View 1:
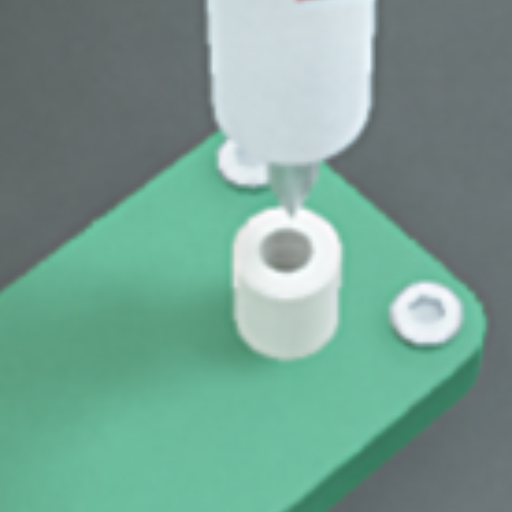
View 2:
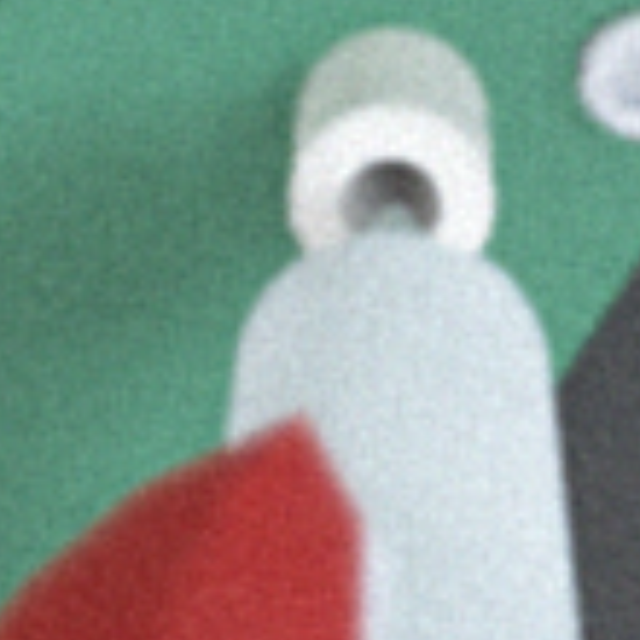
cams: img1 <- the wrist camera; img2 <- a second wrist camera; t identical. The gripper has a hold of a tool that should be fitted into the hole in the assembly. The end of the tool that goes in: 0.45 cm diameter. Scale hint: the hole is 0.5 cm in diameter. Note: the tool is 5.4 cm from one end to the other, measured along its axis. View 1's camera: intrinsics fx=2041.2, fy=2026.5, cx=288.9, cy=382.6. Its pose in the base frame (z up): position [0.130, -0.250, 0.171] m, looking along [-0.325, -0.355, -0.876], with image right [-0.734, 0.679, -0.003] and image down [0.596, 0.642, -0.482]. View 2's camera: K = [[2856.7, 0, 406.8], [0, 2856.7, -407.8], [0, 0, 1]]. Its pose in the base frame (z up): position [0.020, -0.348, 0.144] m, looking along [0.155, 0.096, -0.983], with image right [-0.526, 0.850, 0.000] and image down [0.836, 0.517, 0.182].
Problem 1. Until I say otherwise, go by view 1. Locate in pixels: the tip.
(291, 215)
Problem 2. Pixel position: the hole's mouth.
(286, 250)
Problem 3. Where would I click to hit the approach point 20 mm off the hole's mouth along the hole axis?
(285, 115)
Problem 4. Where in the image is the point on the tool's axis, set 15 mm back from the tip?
(291, 113)
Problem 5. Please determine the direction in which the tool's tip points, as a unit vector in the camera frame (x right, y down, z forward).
[0.00, 0.48, 0.88]
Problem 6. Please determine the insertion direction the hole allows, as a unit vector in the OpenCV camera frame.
[0.00, 0.48, 0.88]
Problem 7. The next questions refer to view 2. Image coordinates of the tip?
(394, 211)
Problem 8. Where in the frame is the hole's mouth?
(391, 206)
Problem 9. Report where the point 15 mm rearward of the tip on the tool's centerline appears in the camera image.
(392, 360)
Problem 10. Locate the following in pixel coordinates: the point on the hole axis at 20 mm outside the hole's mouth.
(388, 405)
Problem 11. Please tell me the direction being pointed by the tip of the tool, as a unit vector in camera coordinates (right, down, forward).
[0.00, -0.18, 0.98]
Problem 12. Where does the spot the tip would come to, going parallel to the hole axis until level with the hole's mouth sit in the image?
(394, 180)
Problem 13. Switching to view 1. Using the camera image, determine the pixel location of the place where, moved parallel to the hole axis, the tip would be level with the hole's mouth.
(291, 238)
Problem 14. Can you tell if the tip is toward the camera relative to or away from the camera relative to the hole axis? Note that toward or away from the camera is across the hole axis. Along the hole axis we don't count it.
Away
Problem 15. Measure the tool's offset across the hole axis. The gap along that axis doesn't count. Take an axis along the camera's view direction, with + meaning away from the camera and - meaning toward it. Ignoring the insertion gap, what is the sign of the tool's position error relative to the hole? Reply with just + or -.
+
